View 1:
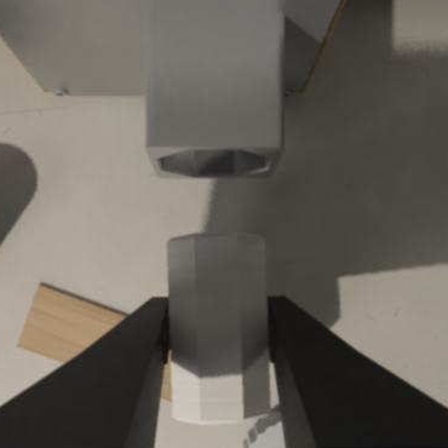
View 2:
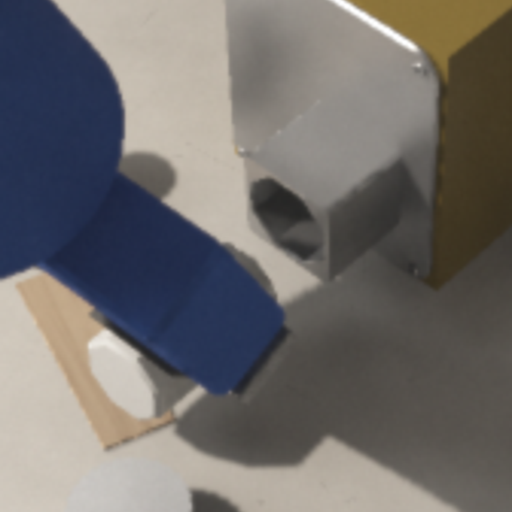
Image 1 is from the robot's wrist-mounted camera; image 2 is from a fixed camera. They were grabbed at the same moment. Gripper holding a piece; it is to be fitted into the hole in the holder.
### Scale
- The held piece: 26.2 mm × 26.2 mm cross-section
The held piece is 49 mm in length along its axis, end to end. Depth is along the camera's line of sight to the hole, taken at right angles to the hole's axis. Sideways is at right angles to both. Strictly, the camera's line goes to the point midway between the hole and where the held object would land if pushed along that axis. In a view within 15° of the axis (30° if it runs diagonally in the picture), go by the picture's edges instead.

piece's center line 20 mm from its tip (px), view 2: (195, 321)

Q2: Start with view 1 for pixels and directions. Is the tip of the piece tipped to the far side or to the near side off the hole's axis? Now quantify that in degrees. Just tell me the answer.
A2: far side, 2.3 degrees
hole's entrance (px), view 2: (287, 221)
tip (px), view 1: (215, 239)
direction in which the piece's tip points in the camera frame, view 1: [-0.04, -1.00, 0.00]
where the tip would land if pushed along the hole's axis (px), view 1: (215, 173)
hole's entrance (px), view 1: (214, 164)
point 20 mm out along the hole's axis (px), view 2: (237, 261)
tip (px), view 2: (244, 280)
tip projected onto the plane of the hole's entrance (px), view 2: (288, 244)
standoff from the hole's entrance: 17.9 mm
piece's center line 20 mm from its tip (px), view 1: (218, 311)

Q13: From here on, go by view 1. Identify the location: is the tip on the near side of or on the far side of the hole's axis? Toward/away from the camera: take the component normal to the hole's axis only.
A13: far side

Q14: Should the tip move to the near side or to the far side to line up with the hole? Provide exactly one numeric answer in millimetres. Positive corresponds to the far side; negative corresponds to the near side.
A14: -10.1
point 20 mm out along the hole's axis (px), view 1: (214, 243)

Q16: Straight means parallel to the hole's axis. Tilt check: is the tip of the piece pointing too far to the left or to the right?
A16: left

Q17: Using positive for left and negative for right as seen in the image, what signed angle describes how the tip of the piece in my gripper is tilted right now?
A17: 1.8°

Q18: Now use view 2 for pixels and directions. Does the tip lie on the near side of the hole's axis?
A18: no

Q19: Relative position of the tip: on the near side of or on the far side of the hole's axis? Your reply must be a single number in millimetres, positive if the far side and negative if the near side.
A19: +8.4
